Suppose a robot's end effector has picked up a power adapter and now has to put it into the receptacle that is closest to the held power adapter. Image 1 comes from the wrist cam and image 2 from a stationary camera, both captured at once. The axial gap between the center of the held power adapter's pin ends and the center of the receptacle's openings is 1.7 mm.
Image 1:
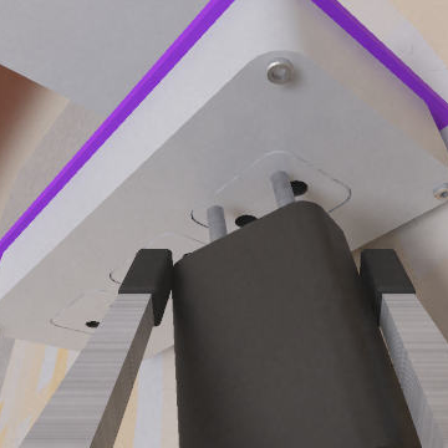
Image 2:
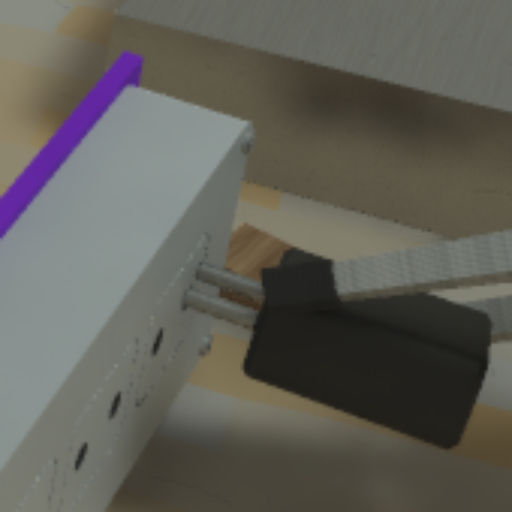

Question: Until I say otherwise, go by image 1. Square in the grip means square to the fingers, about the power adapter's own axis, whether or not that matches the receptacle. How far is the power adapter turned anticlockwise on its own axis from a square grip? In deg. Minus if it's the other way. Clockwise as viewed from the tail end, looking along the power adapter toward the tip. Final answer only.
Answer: 30.1

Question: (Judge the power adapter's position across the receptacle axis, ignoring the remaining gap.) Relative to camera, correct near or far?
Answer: Far

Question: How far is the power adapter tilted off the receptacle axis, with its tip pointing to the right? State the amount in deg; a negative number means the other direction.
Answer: -7.9

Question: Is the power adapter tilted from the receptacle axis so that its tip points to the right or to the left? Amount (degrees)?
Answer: left, 7.9°

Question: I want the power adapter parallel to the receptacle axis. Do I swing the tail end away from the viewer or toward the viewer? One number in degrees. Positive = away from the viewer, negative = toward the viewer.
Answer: 1.5

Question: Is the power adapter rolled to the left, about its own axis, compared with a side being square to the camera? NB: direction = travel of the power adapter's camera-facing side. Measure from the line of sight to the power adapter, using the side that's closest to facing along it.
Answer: yes

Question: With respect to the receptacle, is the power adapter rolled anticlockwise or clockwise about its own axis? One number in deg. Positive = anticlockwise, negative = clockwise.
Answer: -17.6

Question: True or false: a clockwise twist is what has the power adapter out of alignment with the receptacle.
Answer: True

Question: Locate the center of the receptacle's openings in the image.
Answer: [270, 205]

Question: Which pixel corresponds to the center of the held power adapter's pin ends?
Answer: [246, 193]

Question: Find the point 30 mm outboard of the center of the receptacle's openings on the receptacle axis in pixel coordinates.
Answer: [277, 317]

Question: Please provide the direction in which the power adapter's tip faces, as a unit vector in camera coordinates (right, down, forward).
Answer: [-0.19, -0.70, 0.69]

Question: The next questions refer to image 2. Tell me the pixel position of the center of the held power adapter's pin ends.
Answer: [190, 282]

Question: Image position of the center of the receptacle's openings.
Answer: [172, 319]

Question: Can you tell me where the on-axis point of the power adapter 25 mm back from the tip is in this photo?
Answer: [303, 322]

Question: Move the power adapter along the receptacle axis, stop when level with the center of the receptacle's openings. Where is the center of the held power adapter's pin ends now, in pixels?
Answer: [182, 279]

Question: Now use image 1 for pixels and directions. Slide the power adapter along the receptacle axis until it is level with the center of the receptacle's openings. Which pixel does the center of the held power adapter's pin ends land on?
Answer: [246, 187]

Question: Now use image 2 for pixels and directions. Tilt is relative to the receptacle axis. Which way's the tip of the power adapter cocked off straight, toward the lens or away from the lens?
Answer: Toward

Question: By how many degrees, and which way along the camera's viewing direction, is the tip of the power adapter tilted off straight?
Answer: 8.1° toward the camera

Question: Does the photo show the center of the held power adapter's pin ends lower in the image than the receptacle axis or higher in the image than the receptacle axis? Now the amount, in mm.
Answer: higher, 9.2 mm

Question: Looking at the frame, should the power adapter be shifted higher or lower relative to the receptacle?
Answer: Lower
